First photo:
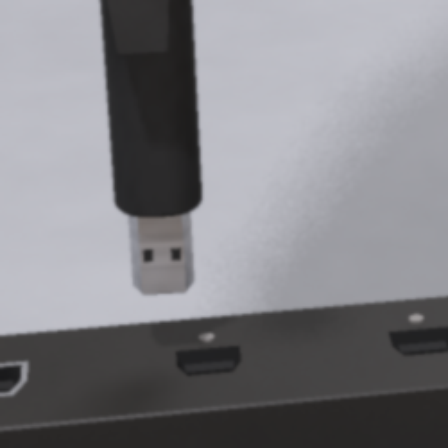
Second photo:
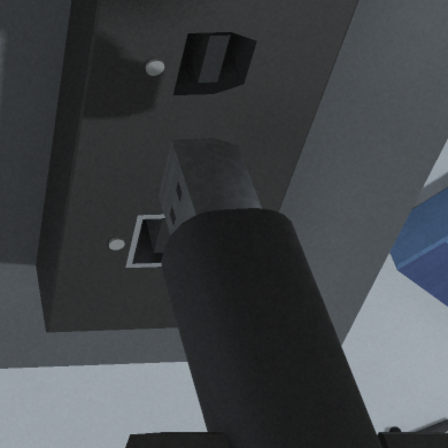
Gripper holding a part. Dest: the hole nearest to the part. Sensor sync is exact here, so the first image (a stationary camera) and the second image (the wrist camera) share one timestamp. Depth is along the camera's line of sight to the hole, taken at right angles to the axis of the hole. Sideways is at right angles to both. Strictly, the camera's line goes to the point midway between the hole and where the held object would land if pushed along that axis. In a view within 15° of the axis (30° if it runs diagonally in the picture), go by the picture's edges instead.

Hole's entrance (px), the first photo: [209, 361]
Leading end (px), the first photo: [163, 282]
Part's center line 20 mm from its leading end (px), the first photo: [155, 141]
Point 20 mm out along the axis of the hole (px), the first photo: [197, 222]
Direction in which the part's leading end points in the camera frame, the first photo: [-0.03, 0.90, 0.44]
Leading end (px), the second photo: [197, 165]
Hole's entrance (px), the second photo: [215, 64]
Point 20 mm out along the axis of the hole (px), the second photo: [258, 194]
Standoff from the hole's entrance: 11 mm
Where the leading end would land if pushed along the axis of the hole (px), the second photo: [179, 100]
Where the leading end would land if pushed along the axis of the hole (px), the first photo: [170, 354]

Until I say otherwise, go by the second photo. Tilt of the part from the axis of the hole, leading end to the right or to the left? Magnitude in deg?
2° left

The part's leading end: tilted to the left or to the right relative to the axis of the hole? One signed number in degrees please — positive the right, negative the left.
-2

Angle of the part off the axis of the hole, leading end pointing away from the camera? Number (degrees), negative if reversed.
1

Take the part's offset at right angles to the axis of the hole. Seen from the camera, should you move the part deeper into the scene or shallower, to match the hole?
Shallower

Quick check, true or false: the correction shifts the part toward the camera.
True

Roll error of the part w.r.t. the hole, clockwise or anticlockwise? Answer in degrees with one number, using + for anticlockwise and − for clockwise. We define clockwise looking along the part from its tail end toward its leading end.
0

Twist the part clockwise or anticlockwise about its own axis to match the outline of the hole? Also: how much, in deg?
0°

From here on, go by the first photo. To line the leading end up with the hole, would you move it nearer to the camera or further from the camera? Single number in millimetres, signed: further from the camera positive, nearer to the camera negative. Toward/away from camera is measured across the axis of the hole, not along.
-3

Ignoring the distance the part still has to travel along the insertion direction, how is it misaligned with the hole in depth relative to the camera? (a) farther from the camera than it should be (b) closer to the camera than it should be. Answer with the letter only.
a
